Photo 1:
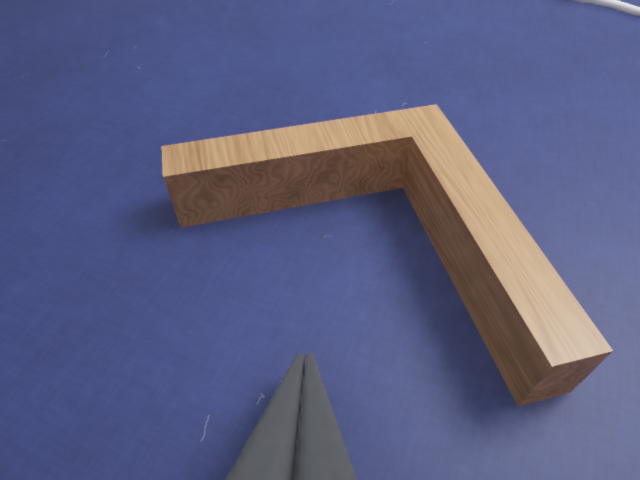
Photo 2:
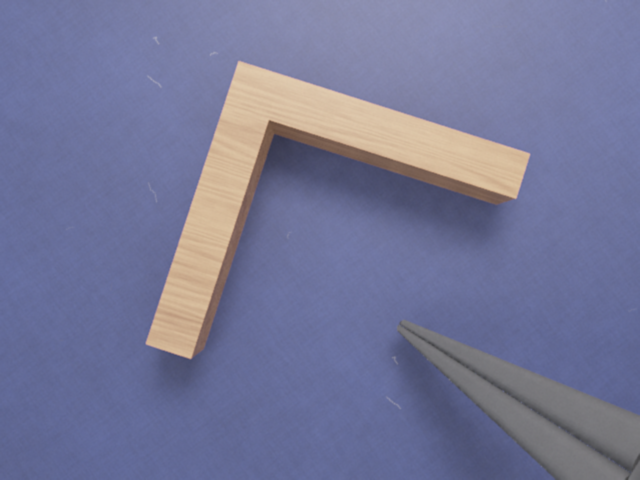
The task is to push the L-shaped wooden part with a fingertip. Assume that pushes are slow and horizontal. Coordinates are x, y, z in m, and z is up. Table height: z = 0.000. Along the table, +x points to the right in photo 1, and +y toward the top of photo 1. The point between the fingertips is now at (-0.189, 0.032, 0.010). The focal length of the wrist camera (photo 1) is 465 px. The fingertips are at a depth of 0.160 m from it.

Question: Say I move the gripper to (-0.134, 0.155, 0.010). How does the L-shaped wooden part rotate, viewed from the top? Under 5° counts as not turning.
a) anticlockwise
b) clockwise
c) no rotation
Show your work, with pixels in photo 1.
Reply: The push goes from (304, 371) to (417, 144).
In photo 1, it goes mostly up.
The center of mass is at (383, 200). Projected to the push's height, it's at (382, 210).
The push's line passes through the center of mass.
Pushing up, through the center of mass, slides it with almost no turn.
Answer: c
